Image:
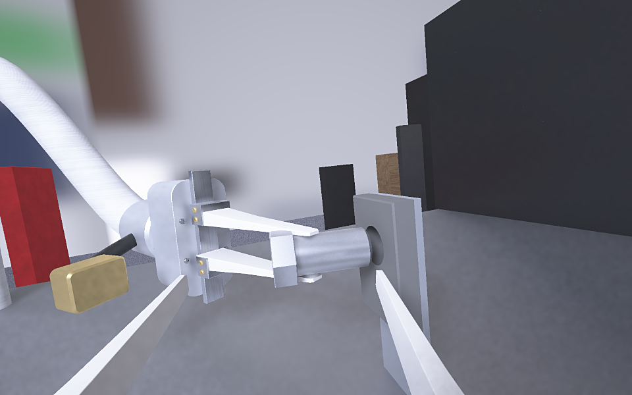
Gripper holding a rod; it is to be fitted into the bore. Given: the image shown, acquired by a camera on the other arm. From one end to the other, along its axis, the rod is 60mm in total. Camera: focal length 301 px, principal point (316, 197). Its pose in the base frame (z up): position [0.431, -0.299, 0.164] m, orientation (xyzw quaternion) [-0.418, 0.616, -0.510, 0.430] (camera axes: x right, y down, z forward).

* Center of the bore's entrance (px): (373, 245)
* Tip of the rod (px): (366, 246)
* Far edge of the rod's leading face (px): (362, 247)
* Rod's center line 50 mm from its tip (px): (288, 256)
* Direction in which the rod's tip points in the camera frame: [0.98, -0.11, 0.14]
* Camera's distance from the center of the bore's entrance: 20.2 cm
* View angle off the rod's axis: 74 degrees
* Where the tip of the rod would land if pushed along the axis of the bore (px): (374, 244)
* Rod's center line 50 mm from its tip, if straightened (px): (290, 260)

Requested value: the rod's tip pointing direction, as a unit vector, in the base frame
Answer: [-0.13, -0.99, -0.01]

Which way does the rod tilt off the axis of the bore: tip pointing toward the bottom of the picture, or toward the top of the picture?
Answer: Down

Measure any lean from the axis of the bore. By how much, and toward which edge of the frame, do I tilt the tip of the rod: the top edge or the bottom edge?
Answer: 3° toward the top edge

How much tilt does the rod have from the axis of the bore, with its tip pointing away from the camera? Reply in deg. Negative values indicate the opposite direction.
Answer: -7

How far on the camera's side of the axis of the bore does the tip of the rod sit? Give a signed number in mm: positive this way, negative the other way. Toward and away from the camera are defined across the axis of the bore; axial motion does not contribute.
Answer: 1.9

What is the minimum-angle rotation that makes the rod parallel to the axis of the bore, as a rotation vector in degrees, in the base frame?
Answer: [-1, 0, 8]
